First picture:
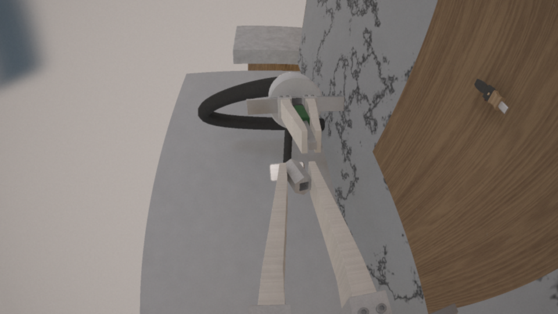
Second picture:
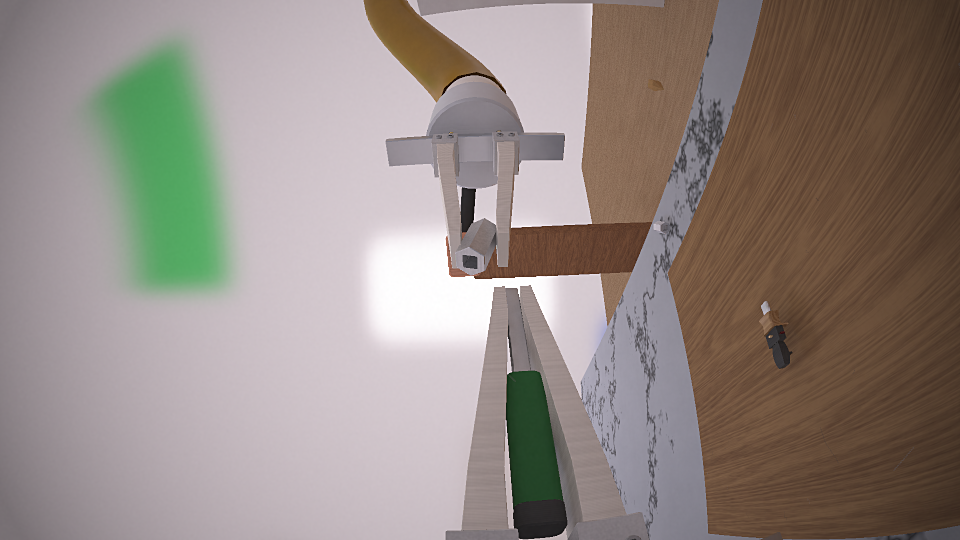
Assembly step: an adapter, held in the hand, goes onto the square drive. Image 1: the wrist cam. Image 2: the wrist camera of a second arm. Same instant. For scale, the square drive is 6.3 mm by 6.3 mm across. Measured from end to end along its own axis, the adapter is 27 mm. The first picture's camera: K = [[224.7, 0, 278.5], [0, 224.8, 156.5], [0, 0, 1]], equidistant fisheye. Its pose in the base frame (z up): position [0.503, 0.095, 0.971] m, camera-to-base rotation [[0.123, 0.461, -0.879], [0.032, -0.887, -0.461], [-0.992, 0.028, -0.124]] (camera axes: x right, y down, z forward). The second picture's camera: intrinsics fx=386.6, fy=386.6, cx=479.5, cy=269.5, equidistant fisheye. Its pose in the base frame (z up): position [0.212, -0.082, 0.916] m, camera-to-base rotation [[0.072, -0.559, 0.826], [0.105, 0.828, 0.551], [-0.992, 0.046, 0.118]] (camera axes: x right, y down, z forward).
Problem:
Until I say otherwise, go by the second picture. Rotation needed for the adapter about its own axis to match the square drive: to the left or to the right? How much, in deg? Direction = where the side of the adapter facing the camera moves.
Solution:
0°
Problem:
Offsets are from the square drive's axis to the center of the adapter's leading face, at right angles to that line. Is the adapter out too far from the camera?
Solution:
No
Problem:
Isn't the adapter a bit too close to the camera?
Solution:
Yes
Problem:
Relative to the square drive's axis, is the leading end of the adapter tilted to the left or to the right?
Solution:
Left
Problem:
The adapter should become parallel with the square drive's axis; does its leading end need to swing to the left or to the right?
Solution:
Right
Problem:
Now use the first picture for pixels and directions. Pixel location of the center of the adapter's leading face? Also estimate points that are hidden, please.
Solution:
(290, 167)
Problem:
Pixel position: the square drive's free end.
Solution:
(312, 146)
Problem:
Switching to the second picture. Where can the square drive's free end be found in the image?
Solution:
(510, 293)
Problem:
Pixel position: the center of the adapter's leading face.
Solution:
(470, 262)
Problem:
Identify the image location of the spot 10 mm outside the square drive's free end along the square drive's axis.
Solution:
(508, 280)
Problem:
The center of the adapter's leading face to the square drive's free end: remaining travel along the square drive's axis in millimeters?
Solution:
3 mm
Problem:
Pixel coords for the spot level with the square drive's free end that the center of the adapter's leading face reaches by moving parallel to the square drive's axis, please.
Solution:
(470, 265)
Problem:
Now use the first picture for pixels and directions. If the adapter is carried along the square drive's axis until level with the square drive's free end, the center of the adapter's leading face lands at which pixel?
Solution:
(290, 165)
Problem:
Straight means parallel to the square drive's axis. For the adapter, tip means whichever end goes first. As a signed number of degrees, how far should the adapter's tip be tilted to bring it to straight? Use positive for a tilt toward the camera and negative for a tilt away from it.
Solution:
-6°
